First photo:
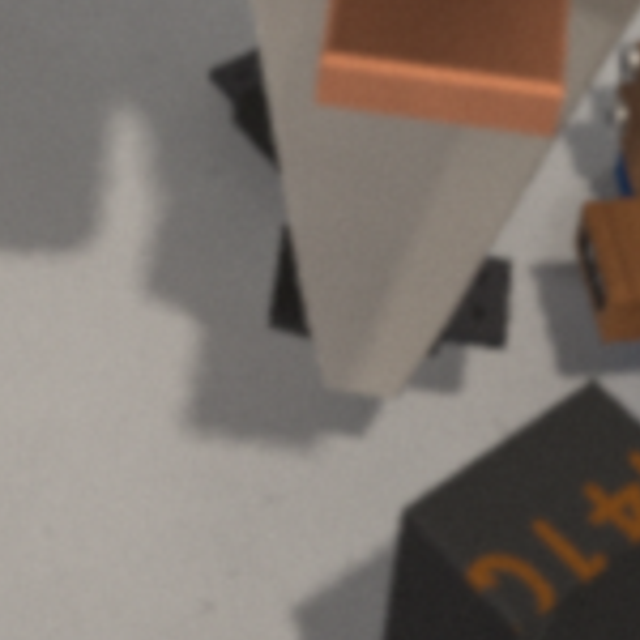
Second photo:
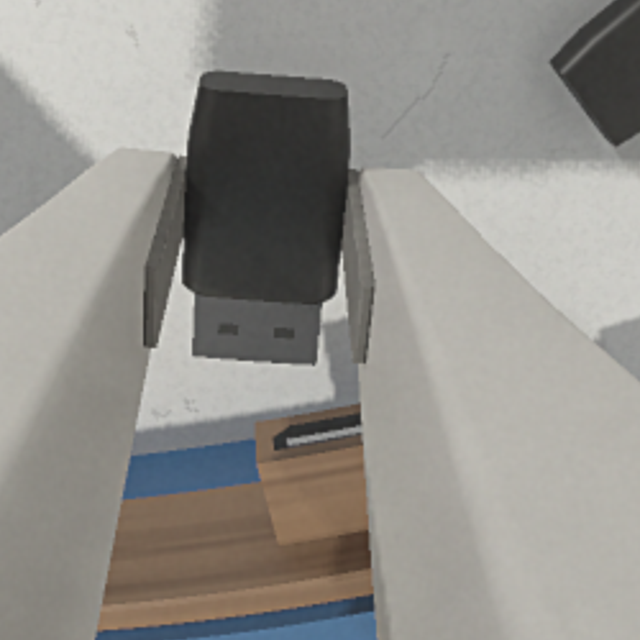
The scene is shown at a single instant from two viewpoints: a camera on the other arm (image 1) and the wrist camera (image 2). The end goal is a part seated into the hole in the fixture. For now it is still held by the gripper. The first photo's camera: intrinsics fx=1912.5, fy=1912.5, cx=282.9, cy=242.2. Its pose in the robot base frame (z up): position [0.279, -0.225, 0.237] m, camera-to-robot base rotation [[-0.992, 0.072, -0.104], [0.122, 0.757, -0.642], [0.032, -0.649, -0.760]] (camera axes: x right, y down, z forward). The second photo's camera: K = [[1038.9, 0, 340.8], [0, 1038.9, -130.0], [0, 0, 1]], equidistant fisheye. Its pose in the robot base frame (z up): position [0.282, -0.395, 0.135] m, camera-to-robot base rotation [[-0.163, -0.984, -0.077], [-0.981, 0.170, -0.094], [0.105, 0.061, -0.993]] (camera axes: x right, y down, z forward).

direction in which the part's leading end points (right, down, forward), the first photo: [0.99, 0.14, -0.03]
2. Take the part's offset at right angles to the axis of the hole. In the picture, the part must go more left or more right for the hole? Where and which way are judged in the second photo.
More right
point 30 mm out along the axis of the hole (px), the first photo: (386, 287)
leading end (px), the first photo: (508, 308)
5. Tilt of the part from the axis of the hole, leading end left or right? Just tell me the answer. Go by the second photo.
left
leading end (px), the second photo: (254, 352)
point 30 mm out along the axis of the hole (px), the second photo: (286, 212)
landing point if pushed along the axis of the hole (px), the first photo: (604, 300)
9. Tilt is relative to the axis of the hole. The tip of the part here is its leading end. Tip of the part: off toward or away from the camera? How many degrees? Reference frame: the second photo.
Away, 3.0°
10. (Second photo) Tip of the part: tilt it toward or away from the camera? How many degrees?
Toward, 3.0°
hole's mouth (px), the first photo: (592, 271)
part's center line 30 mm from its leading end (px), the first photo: (295, 278)
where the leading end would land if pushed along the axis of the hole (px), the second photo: (277, 446)
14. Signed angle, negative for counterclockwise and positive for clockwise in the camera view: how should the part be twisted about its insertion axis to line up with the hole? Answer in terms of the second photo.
-3.8°
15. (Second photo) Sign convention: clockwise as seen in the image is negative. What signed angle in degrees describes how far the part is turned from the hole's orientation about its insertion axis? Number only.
-3.8
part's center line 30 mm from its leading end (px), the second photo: (271, 110)
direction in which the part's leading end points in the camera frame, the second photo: [-0.09, 0.99, 0.09]
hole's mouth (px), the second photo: (331, 429)
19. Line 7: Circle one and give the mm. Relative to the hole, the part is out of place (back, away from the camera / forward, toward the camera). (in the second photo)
Forward, toward the camera, 1.4 mm
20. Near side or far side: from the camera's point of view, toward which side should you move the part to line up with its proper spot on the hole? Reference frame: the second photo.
Far side
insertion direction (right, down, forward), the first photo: [0.99, -0.07, 0.10]
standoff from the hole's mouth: 13.9 mm
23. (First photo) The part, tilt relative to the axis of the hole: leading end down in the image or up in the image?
down
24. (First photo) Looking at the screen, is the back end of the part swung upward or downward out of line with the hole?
upward
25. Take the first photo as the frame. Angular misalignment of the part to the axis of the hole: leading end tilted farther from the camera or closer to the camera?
closer
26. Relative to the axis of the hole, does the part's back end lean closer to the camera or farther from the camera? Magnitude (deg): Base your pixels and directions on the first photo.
farther, 7.1°
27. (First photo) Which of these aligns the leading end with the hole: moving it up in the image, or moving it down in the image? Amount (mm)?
up, 4.3 mm
